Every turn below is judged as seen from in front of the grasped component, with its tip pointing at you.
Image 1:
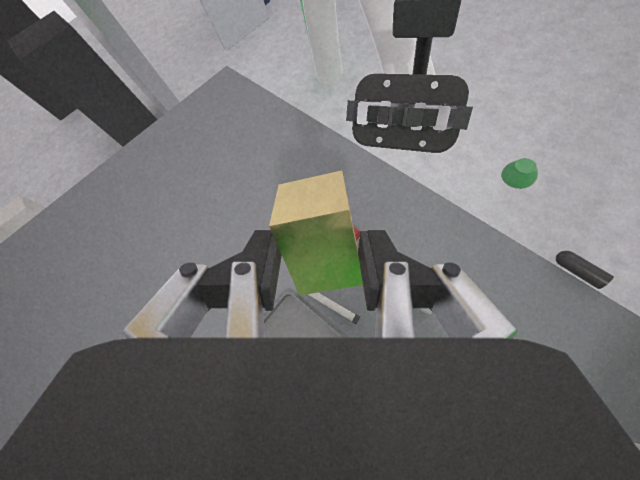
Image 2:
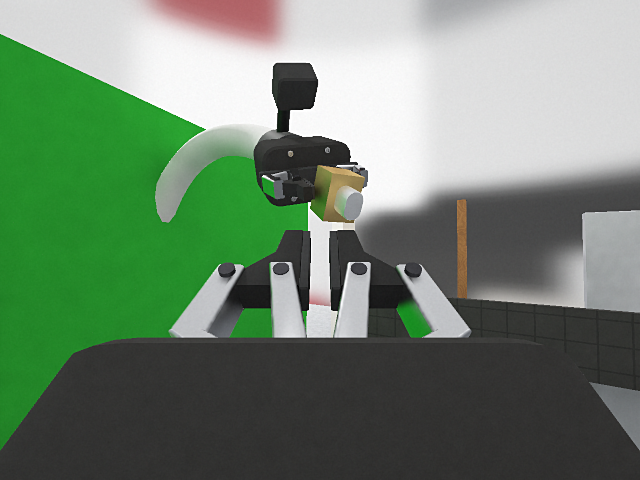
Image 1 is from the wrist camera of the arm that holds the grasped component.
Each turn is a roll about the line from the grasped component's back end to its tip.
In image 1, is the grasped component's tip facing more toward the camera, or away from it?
Away

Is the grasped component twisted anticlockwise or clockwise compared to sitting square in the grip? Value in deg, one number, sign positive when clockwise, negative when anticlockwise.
13.3

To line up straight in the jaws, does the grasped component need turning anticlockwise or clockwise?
Anticlockwise
